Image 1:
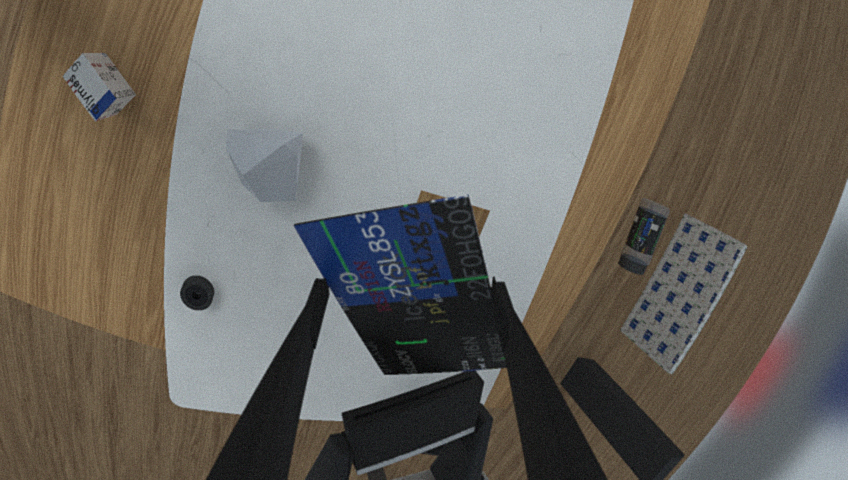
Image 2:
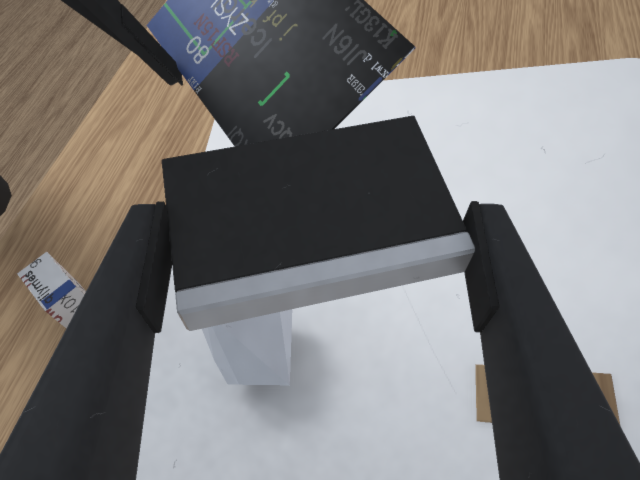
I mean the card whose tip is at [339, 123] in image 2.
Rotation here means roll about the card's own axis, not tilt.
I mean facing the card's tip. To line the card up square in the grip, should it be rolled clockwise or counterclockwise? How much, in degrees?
Clockwise, 7°
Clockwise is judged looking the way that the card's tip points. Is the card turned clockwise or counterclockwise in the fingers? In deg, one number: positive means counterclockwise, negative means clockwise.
-7
